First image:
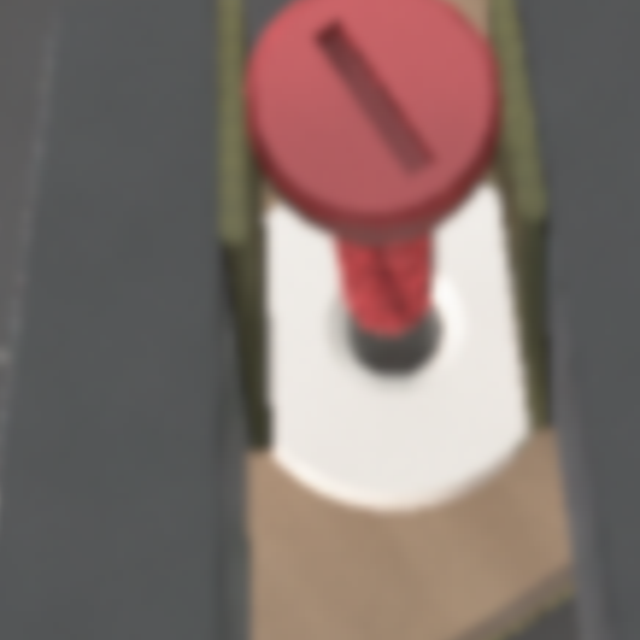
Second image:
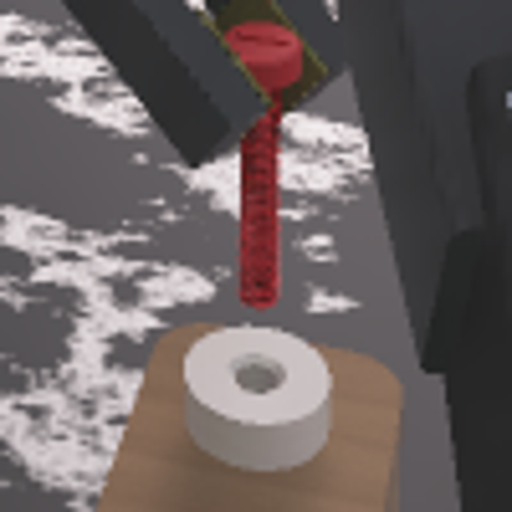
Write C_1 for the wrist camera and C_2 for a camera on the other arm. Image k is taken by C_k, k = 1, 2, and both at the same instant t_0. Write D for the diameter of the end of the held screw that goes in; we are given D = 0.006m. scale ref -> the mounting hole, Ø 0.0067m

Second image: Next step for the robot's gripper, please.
It's lined up and straight, so slide it straight in.
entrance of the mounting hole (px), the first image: (394, 326)
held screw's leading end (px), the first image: (388, 285)
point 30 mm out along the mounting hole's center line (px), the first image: (386, 229)
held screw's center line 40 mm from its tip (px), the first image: (375, 117)
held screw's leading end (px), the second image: (258, 297)
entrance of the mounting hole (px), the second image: (256, 373)
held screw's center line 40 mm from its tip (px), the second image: (261, 61)
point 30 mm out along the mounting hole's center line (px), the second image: (258, 203)
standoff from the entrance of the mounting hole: 0.014 m
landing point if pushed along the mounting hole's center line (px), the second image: (257, 373)
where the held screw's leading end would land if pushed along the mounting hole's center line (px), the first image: (391, 324)
